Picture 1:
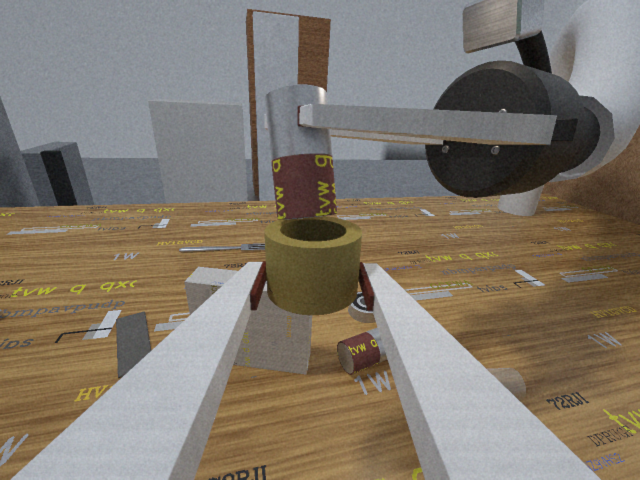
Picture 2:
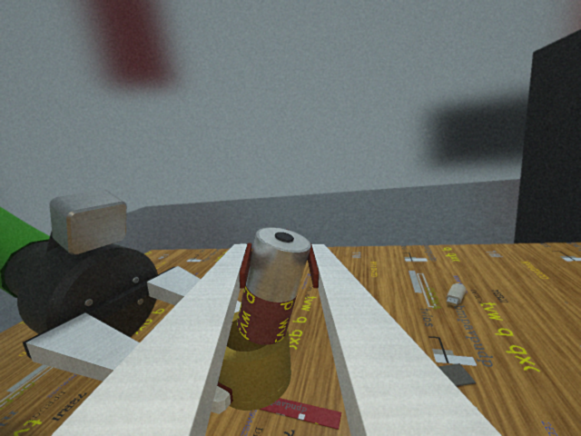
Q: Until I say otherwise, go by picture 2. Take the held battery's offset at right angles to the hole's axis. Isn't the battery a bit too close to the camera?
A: Yes
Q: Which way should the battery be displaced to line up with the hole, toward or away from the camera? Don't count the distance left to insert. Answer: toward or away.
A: away
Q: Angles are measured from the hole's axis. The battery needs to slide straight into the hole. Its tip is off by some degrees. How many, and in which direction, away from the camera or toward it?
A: 4.5 degrees, away from the camera.
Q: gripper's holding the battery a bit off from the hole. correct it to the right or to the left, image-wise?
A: to the left
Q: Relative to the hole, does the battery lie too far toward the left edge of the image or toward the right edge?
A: It lies too far toward the right edge.
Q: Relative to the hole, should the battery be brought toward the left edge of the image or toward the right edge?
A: It should be brought toward the left edge.
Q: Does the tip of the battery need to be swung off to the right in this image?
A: Yes.
